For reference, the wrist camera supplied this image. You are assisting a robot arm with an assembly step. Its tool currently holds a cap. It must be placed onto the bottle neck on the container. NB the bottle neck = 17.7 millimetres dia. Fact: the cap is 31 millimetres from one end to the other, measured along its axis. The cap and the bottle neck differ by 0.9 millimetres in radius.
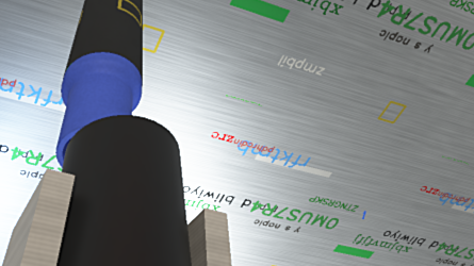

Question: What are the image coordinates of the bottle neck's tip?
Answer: (93, 154)
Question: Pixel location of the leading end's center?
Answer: (123, 156)
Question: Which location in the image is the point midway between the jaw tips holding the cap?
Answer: (118, 220)
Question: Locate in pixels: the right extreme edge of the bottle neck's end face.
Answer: (130, 155)
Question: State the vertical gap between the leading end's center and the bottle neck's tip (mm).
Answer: 14.1
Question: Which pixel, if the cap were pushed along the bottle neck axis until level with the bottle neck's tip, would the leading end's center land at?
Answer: (126, 108)
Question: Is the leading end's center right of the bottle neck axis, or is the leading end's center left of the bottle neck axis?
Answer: Right
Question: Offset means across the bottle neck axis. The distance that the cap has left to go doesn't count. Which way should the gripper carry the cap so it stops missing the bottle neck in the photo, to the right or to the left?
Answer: It should carry it to the left.
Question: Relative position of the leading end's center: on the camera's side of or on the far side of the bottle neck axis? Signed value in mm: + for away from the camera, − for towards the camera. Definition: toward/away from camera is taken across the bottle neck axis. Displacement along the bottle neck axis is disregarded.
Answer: -14.5
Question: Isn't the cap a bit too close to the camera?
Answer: Yes
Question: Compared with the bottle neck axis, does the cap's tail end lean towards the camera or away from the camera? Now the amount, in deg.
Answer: 2° away
